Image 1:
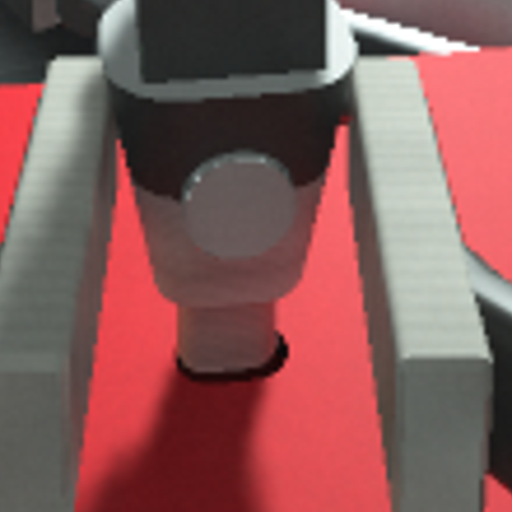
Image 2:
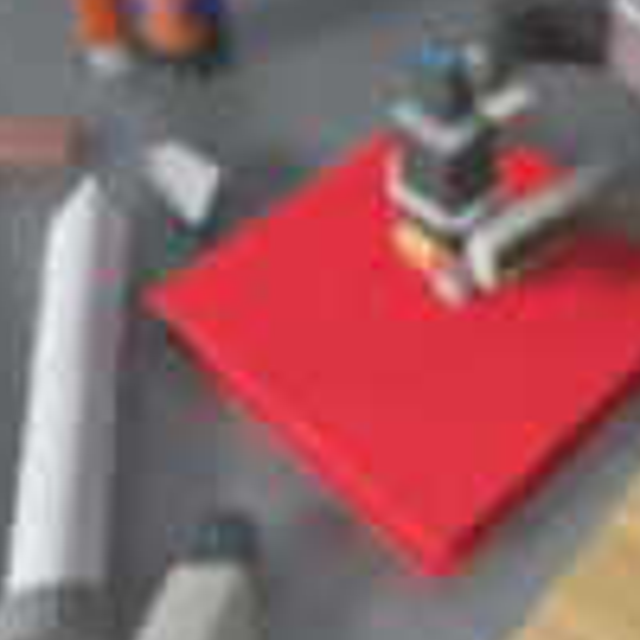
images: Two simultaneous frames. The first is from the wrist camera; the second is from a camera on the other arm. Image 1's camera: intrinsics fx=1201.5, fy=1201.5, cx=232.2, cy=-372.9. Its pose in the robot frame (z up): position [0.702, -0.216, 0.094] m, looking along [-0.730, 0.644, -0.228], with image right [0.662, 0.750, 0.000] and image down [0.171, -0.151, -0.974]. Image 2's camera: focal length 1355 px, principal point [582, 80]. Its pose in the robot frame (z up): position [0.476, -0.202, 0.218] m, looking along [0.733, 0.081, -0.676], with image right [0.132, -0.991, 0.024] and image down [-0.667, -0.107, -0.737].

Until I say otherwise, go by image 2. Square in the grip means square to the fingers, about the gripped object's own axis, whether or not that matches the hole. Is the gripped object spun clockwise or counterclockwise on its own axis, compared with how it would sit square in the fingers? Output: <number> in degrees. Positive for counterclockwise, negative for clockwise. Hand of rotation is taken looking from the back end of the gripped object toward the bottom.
+7
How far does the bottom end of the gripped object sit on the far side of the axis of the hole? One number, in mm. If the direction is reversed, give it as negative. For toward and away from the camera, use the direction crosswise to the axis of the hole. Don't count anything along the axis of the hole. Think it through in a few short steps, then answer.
Image 2: bottom at [454, 288], hole at [454, 287]
Image 1: bottom at [226, 347], hole at [231, 351]
Let g be the gap along the axis, d the offset away from image 2's camera, and s the offset to the right in image 2
s ≈ 0.0 mm
In image 2 it looks -0.3 mm out along the axis: 0.63 g + 0.78 d = -0.3
In image 1 it looks 0.3 mm out along the axis: 0.72 g - 0.39 d - 0.58 s = 0.3
Solving: g = 0.1 mm, d = -0.5 mm
Answer: -0.5
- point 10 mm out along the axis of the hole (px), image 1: [231, 250]
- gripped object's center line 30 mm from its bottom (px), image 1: [225, 28]
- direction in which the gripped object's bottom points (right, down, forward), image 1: [0.00, 0.97, 0.23]
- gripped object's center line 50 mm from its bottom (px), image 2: [441, 100]
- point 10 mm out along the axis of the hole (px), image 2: [452, 253]
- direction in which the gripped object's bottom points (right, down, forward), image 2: [-0.02, 0.74, 0.68]
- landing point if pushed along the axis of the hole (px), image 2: [454, 289]
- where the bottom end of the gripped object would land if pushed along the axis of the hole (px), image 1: [226, 349]
